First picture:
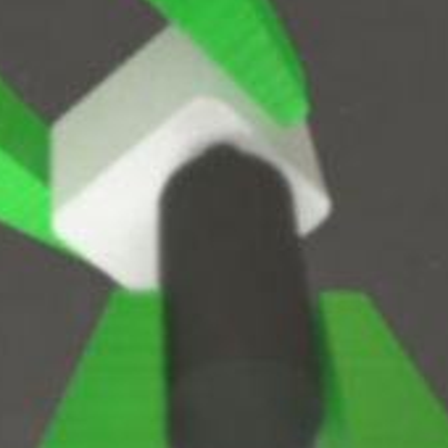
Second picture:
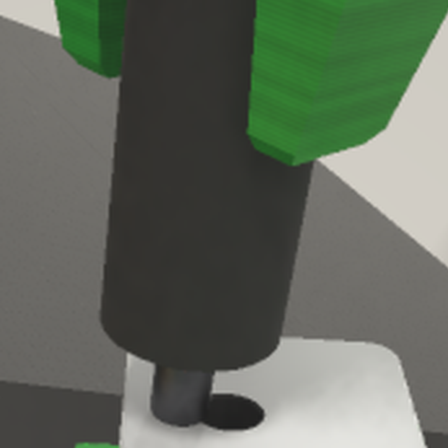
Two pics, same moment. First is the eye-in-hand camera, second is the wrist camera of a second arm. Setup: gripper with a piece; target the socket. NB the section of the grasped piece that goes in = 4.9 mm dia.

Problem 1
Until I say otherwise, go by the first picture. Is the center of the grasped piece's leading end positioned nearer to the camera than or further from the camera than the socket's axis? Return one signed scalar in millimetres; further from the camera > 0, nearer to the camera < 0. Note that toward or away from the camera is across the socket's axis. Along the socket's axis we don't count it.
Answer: -2.9
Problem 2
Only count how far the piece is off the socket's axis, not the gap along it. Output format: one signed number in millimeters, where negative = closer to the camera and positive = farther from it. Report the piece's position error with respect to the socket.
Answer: -2.9
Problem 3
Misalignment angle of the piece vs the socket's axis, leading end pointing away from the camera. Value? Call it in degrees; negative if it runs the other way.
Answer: 1
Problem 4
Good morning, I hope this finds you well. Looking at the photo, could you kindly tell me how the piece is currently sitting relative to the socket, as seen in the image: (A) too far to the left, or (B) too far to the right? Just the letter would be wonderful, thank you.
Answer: B
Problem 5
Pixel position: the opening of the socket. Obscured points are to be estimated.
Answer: x=198, y=184
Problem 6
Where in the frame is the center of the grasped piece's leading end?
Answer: x=221, y=159
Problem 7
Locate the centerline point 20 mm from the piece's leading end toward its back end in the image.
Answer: x=231, y=281
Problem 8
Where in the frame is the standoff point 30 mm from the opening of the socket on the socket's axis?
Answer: x=230, y=381
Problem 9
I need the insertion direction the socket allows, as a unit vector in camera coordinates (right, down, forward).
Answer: [-0.10, -0.68, 0.73]
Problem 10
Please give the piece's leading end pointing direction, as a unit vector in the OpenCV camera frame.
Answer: [-0.03, -0.68, 0.74]
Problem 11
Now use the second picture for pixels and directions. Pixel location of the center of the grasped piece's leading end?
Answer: x=178, y=410
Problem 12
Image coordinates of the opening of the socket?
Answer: x=228, y=411
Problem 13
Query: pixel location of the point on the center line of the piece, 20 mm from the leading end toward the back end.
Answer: x=210, y=181
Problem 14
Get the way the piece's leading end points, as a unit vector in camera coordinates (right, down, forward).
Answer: [-0.11, 0.80, 0.58]
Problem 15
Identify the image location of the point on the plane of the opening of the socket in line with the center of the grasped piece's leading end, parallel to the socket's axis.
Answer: x=178, y=413
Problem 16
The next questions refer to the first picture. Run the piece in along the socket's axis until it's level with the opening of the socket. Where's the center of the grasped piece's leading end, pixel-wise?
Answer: x=221, y=157
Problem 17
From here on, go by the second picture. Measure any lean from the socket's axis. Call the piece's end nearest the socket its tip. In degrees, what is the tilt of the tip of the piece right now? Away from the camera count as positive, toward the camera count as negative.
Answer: +3°
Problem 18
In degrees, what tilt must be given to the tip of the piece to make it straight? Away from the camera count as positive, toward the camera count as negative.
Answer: -3°
